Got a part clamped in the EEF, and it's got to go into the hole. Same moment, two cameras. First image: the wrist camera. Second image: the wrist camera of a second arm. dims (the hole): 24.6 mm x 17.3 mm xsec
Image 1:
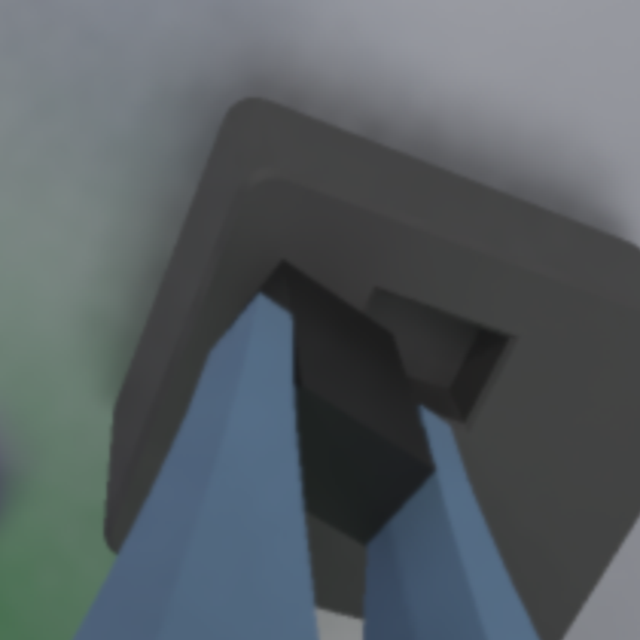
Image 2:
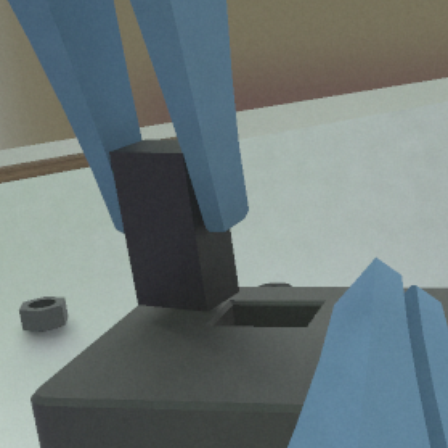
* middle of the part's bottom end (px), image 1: (310, 331)
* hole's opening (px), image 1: (423, 362)
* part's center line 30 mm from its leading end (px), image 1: (328, 429)
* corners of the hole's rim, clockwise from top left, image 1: (377, 293), (511, 340), (466, 426), (334, 384)
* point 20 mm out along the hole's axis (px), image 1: (449, 422)
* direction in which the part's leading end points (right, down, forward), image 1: [-0.10, -0.49, 0.87]
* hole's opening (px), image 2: (266, 313)
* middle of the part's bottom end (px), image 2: (189, 298)
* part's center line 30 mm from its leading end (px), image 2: (170, 185)
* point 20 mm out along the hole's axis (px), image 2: (259, 237)
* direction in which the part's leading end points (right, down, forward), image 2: [0.08, 0.93, 0.36]
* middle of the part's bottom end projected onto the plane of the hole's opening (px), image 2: (190, 311)
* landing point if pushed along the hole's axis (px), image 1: (308, 321)
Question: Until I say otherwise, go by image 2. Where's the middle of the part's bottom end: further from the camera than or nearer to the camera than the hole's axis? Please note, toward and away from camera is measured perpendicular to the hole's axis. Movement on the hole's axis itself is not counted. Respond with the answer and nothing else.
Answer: further
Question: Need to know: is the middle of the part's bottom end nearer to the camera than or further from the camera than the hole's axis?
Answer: further
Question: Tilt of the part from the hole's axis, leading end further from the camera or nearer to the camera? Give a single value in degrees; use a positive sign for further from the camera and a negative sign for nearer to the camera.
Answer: 1
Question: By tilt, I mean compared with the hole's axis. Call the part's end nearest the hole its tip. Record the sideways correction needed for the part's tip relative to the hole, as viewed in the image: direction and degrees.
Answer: Left, 2°
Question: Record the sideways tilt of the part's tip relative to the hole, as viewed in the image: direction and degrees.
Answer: Right, 2°
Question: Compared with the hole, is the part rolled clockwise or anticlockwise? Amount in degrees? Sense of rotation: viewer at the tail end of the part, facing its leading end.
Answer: clockwise, 15°
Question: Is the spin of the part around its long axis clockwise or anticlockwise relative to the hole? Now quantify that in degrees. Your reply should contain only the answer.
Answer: clockwise, 15°
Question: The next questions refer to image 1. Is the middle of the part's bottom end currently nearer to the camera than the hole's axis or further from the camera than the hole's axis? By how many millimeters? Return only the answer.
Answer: nearer, 14 mm
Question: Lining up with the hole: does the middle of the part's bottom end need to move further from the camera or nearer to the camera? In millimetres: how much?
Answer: further, 14 mm
